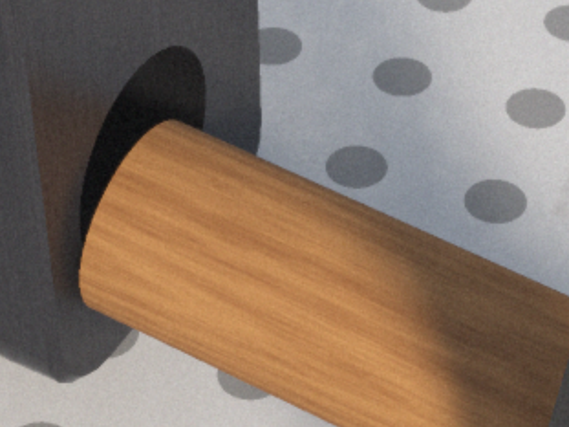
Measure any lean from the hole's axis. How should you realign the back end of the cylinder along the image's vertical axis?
Tilt it up

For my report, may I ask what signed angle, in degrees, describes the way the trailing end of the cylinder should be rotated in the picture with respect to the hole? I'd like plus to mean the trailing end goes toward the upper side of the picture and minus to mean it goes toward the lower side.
+3°

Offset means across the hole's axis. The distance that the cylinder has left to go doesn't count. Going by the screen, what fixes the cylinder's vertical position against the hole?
Bring it higher

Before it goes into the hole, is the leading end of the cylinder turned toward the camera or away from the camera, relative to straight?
toward
